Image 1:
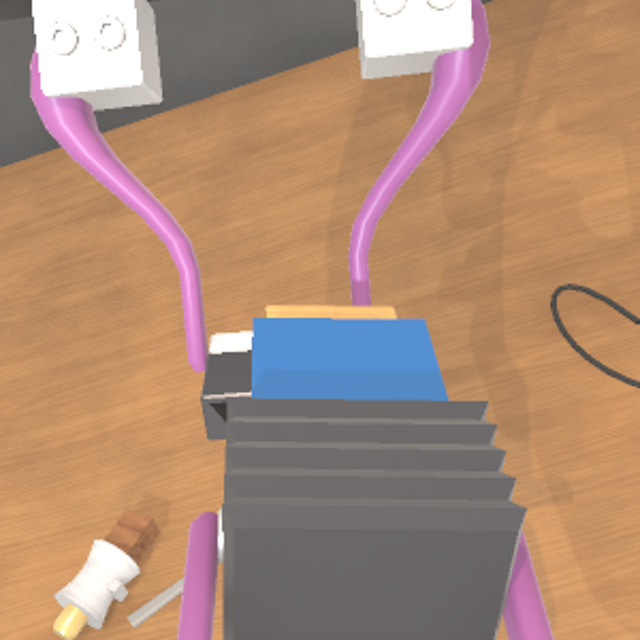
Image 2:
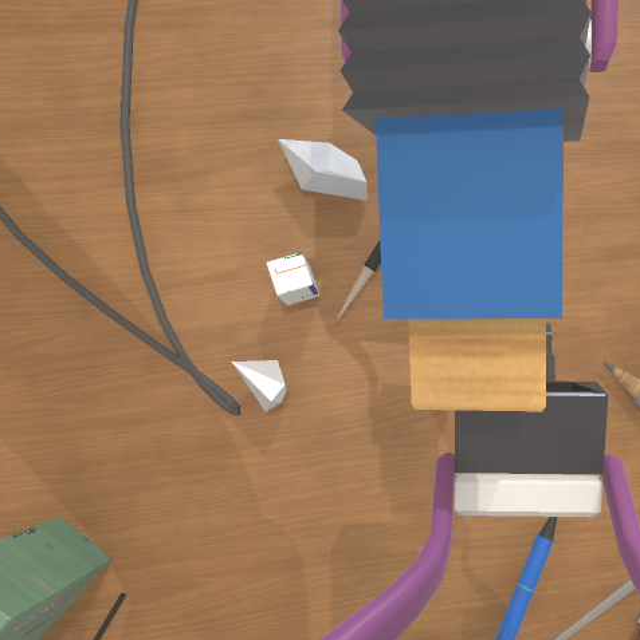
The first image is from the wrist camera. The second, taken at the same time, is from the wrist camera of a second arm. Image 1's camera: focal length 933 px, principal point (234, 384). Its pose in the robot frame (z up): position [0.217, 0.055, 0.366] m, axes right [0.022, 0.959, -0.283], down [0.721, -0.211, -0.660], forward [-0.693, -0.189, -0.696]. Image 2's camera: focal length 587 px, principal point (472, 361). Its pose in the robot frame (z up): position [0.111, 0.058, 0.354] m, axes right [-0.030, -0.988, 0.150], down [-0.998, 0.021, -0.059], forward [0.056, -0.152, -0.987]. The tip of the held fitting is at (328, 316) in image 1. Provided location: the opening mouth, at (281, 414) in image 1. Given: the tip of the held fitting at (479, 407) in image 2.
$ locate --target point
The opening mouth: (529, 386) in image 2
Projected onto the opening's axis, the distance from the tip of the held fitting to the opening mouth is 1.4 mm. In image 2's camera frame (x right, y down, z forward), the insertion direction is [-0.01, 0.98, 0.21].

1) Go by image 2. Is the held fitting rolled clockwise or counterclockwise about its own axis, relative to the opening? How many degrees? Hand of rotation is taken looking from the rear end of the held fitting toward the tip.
7 degrees clockwise
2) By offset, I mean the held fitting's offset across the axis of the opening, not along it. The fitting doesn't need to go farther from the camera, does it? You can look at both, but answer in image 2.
Yes, it does.
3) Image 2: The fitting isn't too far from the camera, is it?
No, it isn't.
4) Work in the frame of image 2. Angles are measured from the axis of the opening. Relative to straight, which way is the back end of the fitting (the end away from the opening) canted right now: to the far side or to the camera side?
Far side
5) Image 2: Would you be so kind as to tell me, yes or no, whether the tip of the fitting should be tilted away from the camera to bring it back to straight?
Yes
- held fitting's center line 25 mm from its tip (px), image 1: (340, 409)
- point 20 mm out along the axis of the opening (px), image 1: (280, 486)
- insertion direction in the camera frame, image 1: [0.05, -0.52, 0.85]
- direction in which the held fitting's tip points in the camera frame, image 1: [0.02, -0.56, 0.83]
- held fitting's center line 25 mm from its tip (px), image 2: (476, 236)
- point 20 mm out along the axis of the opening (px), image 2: (533, 274)
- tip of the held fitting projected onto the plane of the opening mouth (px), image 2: (479, 416)
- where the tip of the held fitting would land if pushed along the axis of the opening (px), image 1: (328, 311)
